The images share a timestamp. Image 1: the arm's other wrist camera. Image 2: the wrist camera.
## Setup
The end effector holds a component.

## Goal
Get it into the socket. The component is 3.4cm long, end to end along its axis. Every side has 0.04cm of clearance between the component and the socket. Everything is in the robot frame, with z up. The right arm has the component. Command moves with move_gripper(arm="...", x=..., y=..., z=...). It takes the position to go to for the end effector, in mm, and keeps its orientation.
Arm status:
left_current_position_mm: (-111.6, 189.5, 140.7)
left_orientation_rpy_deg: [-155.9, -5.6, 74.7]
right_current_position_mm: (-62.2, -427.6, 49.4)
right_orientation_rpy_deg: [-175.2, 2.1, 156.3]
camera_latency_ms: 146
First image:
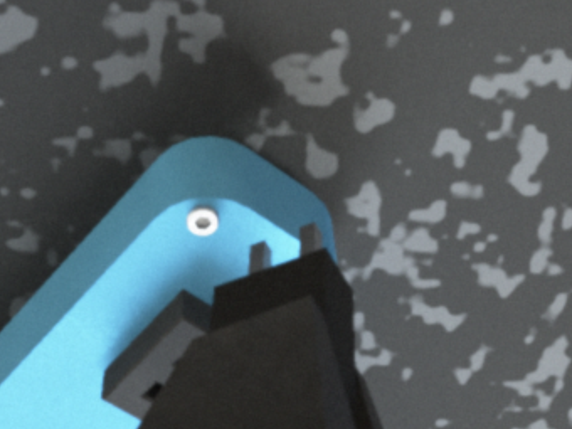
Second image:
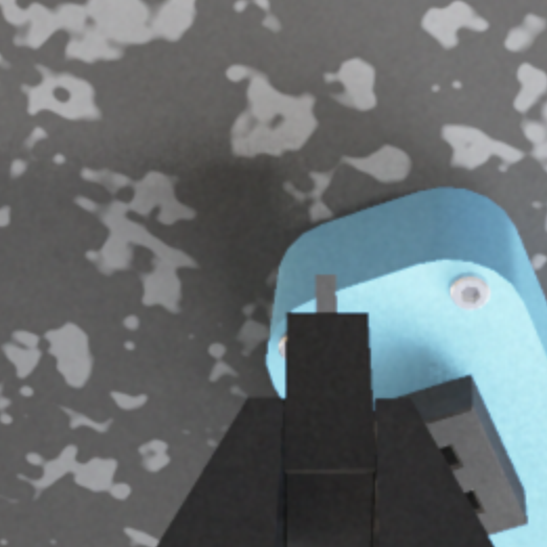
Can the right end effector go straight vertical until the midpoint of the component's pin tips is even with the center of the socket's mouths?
move_gripper(arm="right", x=-62.2, y=-427.6, z=47.3)
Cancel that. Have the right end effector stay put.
move_gripper(arm="right", x=-62.2, y=-427.6, z=49.4)
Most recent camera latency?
146 ms
